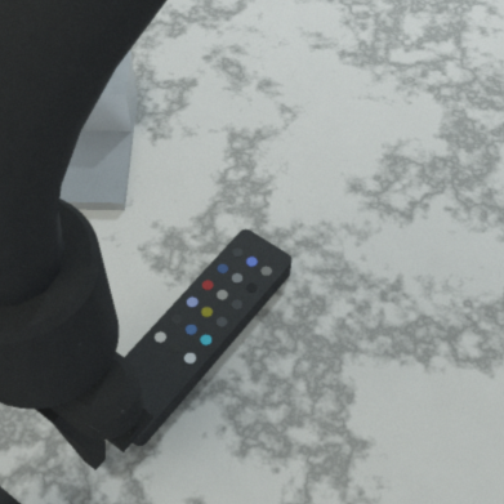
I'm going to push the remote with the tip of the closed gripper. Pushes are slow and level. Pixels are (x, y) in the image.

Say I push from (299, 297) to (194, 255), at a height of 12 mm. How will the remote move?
It slides, and turns counterclockwise by about 35° (seen from above).
